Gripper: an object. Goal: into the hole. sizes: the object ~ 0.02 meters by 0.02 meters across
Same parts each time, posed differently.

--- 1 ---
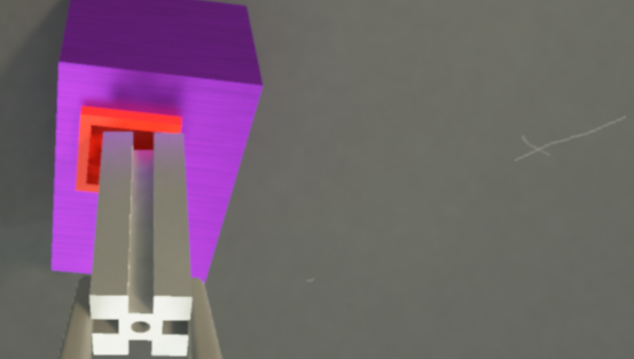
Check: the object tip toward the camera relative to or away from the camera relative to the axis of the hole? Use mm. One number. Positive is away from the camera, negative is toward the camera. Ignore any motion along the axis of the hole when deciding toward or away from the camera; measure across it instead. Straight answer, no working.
-4.1

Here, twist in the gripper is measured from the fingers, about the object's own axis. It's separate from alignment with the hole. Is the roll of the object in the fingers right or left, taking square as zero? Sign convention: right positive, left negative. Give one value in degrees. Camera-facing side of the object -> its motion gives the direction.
0
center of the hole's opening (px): (126, 159)
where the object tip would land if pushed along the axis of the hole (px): (143, 148)

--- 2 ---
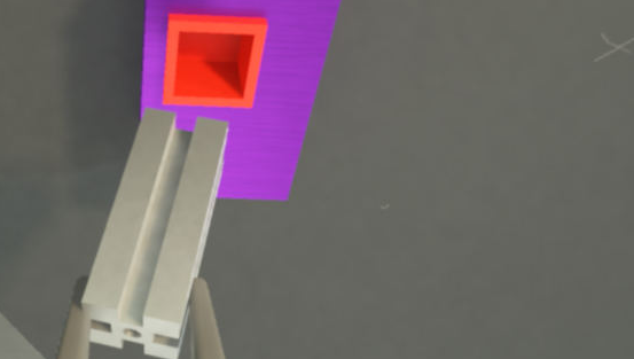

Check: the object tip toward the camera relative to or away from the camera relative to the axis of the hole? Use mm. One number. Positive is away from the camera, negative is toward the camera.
0.3

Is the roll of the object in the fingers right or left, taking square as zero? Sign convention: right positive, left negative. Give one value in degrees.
-2
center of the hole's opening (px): (212, 66)
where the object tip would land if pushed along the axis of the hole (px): (181, 70)

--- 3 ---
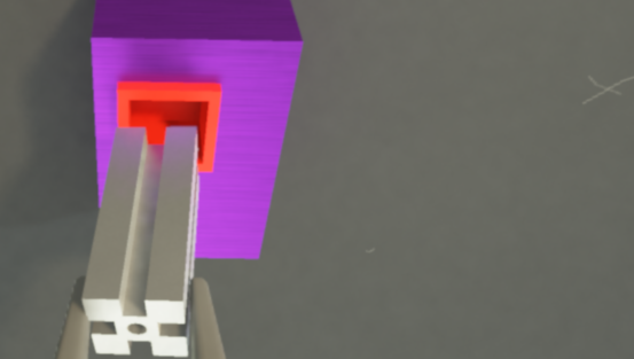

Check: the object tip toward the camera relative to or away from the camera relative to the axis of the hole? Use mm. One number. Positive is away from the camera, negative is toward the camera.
1.1

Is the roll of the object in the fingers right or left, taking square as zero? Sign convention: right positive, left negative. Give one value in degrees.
-6
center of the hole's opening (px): (167, 133)
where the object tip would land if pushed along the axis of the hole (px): (158, 136)

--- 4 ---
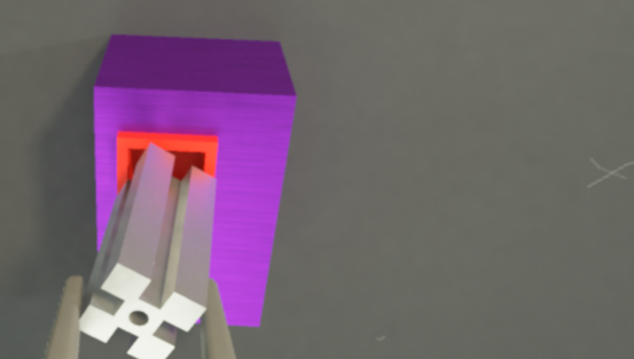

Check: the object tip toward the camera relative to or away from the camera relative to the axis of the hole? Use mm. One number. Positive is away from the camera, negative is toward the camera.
0.3

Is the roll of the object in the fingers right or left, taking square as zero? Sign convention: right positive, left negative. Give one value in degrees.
28
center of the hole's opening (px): (165, 184)
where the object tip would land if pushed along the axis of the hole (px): (165, 184)

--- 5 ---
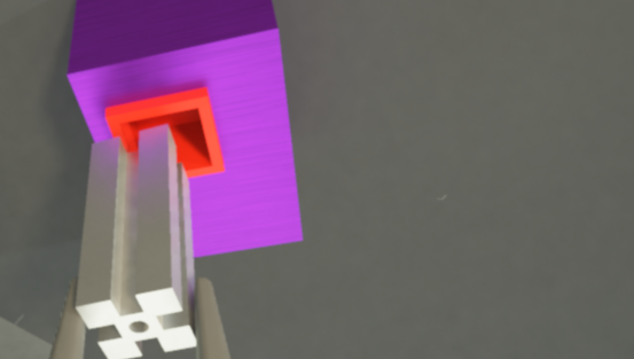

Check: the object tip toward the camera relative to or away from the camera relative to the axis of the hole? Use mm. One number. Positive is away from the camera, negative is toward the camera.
1.4

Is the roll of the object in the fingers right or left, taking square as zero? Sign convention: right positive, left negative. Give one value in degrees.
-19
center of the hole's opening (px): (167, 145)
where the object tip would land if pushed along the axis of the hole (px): (141, 149)

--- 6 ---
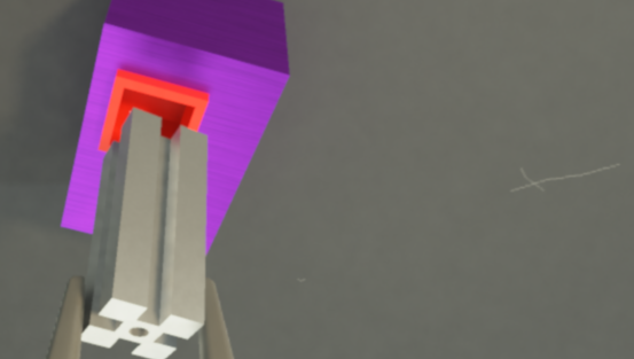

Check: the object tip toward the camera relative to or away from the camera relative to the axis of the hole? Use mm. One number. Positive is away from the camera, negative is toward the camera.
-10.0

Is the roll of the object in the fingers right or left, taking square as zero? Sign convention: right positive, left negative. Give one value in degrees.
23
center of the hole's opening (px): (150, 126)
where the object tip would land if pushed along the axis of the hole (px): (161, 98)
